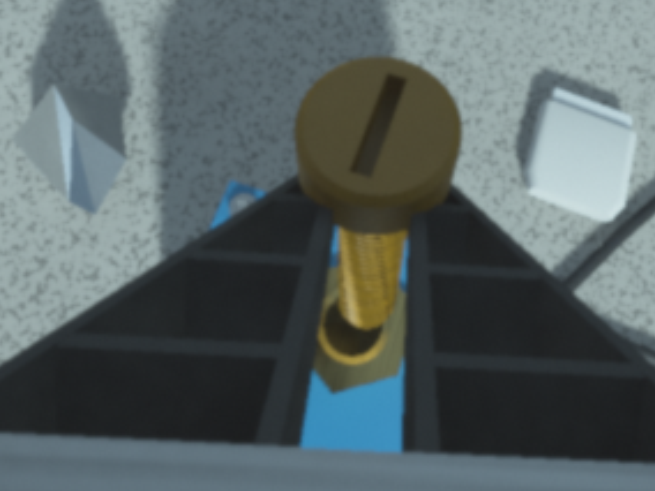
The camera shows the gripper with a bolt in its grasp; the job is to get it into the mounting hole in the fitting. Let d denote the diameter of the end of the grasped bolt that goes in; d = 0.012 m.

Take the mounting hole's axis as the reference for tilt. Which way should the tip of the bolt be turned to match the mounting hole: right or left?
Left
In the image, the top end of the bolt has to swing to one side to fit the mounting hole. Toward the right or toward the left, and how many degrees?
Toward the right, 6°
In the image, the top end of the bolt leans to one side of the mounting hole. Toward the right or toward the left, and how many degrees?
Toward the left, 6°
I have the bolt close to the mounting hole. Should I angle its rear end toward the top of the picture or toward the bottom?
Bottom
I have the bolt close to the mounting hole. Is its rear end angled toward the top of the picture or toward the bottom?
Top
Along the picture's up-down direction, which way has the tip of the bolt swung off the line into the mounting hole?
Downward
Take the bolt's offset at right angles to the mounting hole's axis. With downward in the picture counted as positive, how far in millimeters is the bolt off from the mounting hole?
-2.7 mm
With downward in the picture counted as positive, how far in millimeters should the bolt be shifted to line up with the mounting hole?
+2.7 mm
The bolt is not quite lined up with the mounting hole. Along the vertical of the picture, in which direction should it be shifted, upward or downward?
Downward
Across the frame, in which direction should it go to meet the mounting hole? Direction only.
left
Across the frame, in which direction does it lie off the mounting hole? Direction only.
right
